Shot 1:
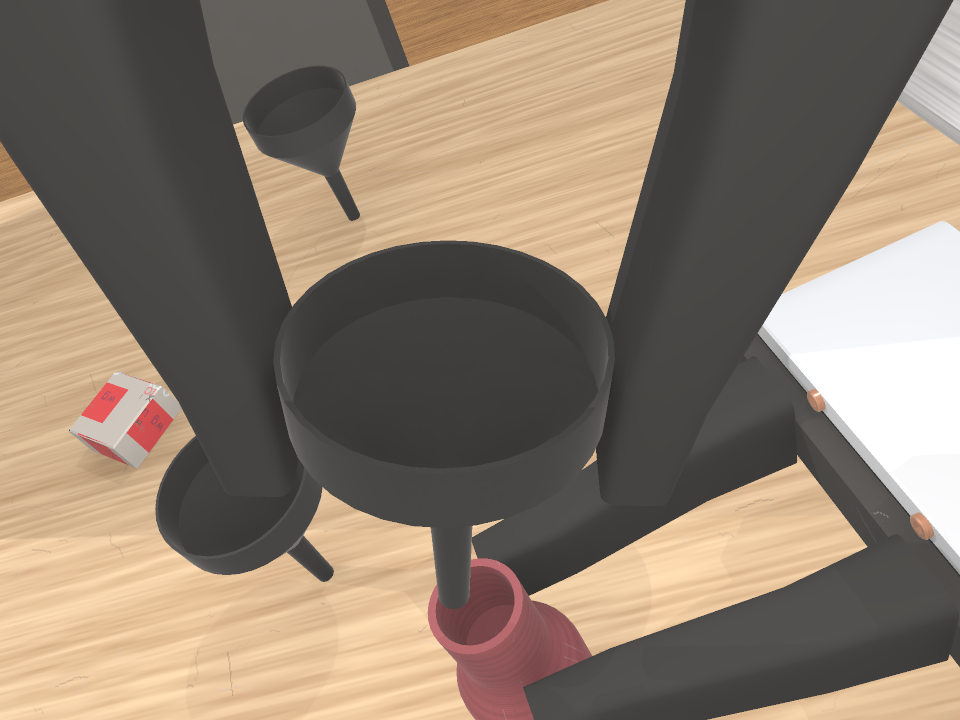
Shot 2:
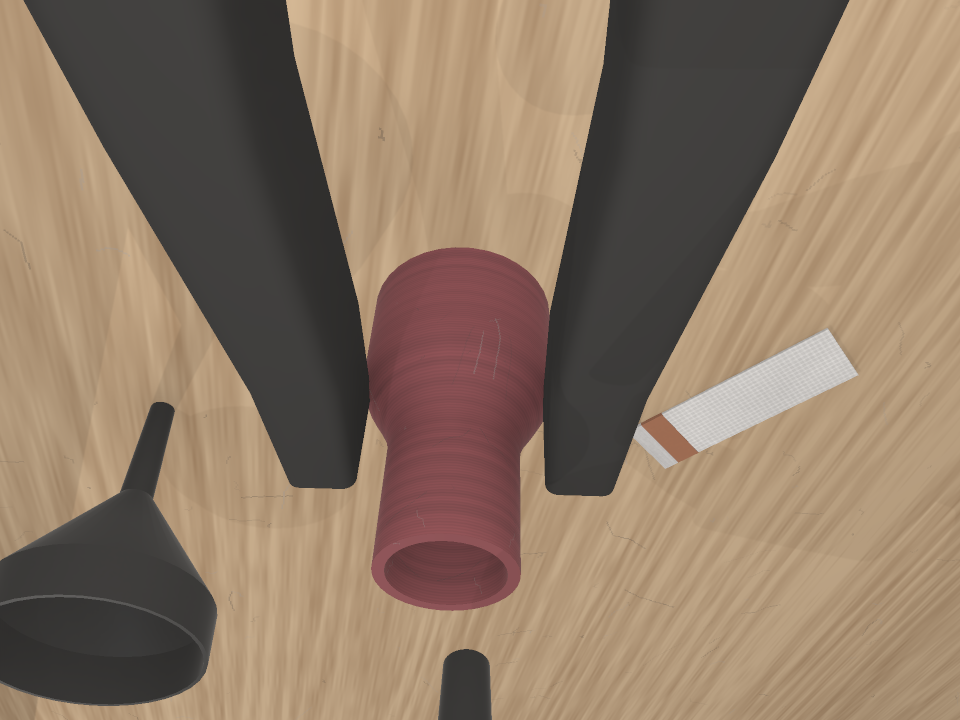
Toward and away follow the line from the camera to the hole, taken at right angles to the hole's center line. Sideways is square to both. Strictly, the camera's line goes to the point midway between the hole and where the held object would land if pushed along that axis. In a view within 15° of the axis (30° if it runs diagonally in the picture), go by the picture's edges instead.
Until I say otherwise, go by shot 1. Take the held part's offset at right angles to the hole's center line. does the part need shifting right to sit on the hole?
yes
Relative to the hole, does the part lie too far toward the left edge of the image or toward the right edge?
It lies too far toward the left edge.
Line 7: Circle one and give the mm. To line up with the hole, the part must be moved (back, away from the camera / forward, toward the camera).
Back, away from the camera, 2.6 mm
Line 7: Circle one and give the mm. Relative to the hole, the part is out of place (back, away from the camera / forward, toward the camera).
Forward, toward the camera, 2.6 mm
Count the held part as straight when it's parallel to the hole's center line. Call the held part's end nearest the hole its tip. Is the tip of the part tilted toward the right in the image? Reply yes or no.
no
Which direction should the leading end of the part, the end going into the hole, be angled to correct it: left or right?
right
